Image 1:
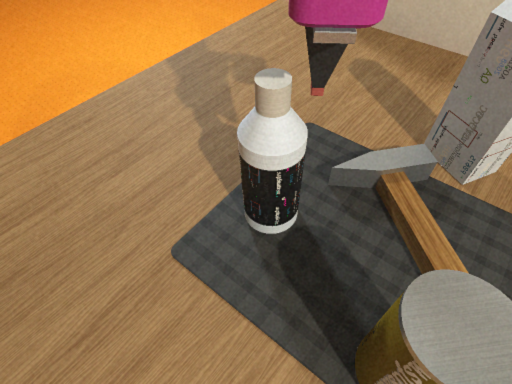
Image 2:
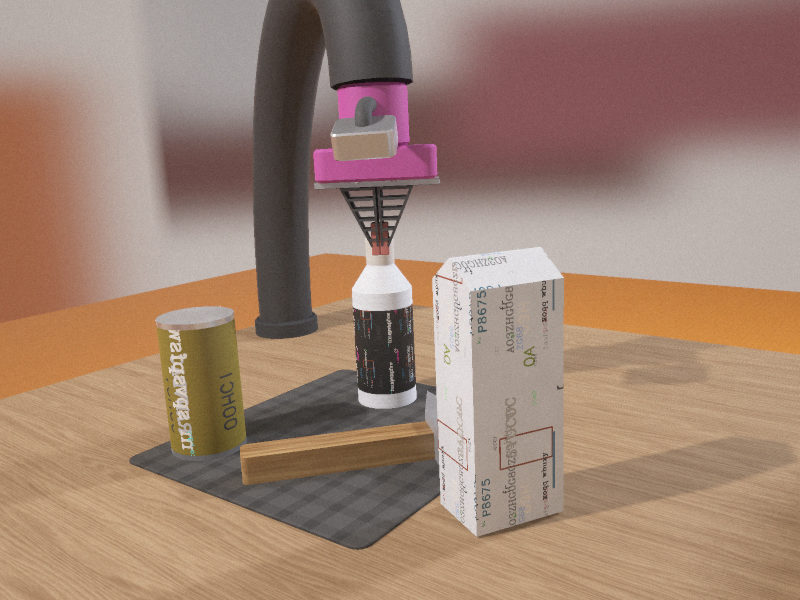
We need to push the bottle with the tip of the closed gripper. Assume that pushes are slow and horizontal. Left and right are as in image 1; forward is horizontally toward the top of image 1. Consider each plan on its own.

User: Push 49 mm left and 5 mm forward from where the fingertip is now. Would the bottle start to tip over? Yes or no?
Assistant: Yes

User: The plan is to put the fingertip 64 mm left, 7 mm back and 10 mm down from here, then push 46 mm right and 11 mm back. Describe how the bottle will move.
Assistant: It starts to tip over.
